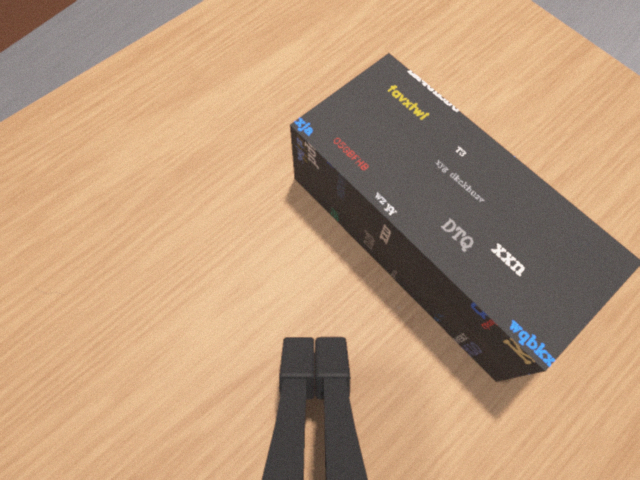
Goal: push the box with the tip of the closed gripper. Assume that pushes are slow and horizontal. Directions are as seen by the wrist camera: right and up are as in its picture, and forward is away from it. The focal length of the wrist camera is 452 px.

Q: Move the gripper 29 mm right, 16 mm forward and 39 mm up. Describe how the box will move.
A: It slides, and turns clockwise by about 10° (seen from above).

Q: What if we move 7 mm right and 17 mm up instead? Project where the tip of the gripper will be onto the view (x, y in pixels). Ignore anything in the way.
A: (338, 292)

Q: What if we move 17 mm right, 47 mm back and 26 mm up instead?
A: (399, 273)

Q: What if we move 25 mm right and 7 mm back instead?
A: (402, 353)
